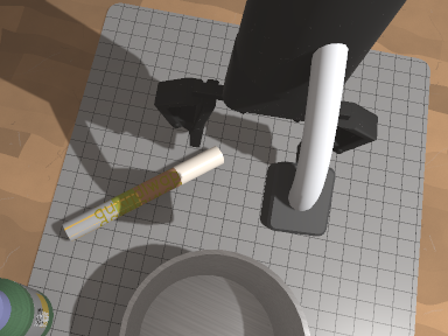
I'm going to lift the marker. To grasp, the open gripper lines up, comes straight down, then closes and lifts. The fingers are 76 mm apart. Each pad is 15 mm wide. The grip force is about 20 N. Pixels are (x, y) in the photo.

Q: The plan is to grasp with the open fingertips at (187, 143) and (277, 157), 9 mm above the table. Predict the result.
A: A finger catches its edge, and pushes it aside.
